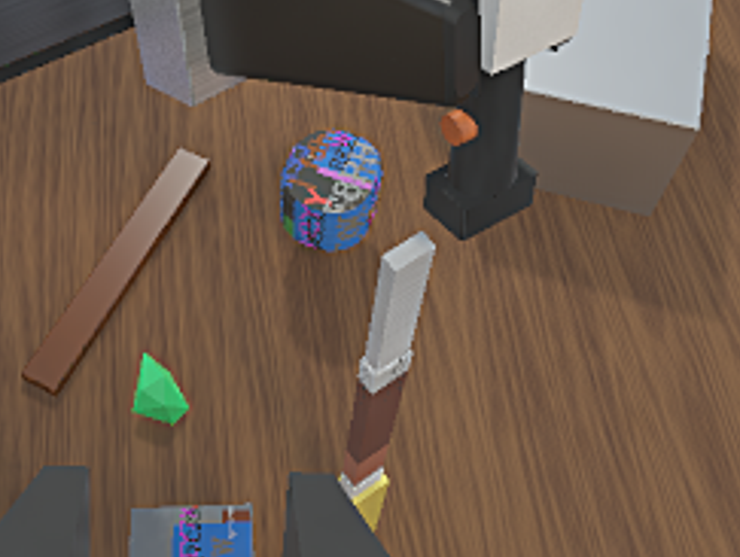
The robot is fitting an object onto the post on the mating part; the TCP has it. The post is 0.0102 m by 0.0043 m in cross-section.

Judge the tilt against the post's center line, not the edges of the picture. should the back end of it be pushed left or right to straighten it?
right
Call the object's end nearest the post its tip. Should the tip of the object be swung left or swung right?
It should be swung left.
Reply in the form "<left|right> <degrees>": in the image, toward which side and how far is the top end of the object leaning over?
left 7
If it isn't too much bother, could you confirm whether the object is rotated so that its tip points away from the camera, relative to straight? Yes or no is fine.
No
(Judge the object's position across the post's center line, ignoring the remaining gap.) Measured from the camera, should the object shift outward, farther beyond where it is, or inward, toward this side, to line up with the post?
Inward
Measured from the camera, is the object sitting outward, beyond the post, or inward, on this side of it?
Outward
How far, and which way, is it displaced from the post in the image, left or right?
10.5 mm right
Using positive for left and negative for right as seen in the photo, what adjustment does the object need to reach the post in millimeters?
+10.5 mm
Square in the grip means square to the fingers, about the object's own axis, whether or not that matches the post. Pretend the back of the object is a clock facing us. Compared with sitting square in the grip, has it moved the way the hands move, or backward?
It has moved the way the hands move, 9°.
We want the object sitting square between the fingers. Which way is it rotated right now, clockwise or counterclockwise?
Right now it's rotated clockwise, by 9°.
